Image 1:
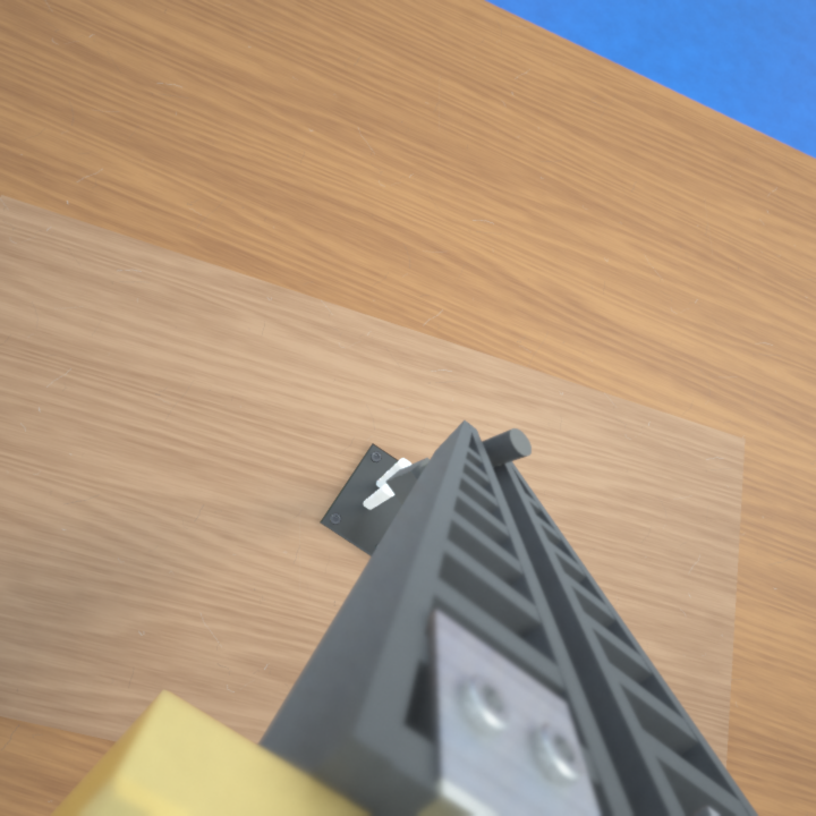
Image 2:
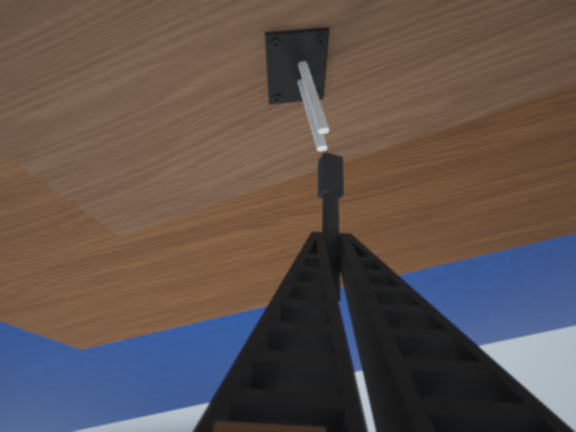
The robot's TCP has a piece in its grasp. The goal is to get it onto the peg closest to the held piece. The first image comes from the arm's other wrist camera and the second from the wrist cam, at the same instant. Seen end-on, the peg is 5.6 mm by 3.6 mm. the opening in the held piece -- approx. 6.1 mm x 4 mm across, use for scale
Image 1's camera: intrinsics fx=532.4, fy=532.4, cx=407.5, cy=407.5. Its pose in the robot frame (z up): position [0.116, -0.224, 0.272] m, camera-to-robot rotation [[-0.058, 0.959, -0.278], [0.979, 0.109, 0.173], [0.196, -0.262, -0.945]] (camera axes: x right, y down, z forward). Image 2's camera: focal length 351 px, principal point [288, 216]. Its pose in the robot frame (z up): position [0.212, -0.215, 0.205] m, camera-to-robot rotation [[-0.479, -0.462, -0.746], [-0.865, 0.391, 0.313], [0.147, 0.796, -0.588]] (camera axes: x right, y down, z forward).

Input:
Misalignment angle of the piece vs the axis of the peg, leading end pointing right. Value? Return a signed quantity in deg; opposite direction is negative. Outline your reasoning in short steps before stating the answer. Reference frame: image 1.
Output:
Leading end at [400, 486]
50 mm back along its center line: [479, 457]
If it were straight, that would be at [435, 463]
The difference has a component of 46.2 px right
At about 3.61 px/mm, that's 46.2 / 3.61 = 12.8 mm
Its back end leans asin(12.8 / 50) = 15° that way, so its leading end points left
=> -15
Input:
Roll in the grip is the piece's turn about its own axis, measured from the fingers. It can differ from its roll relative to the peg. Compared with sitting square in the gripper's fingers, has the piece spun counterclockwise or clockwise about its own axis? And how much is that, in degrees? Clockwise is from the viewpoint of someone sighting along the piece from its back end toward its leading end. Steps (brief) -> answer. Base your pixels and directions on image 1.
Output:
Across its leading end, its midline runs from [392, 475] to [409, 497]
Square in the fingers, that would run from [389, 478] to [411, 494]
So it's rolled about 18° clockwise
=> 18 deg clockwise
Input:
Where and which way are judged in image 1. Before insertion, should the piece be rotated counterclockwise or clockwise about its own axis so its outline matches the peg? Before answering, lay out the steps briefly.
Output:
Across its leading end, its midline runs from [392, 475] to [409, 497]
Matched to the peg, that would run from [389, 478] to [411, 494]
So it's rolled about 19° clockwise
=> counterclockwise
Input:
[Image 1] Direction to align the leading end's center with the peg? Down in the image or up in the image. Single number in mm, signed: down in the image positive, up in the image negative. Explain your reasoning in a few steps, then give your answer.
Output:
Leading end at [400, 486], peg at [389, 489]
Gap along the axis ≈ 20.7 mm
Pushed straight on, it lands at [391, 493]
Its miss has a component of 3.2 px down in the image
Scale that way ≈ 2.59 px/mm
Offset = 3.2 / 2.59 = 1.2 mm
=> -1.2
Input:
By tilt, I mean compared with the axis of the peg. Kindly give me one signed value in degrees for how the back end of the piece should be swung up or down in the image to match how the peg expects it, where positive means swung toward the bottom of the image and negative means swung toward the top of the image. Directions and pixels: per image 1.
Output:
+3°
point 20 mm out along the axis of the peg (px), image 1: [398, 483]
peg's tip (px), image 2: [323, 131]
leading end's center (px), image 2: [330, 158]
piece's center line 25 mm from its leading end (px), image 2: [330, 204]
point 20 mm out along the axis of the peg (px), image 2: [332, 158]
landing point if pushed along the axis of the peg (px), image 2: [321, 130]
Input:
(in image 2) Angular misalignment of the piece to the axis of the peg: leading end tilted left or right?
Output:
right
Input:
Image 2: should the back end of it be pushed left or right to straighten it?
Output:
right
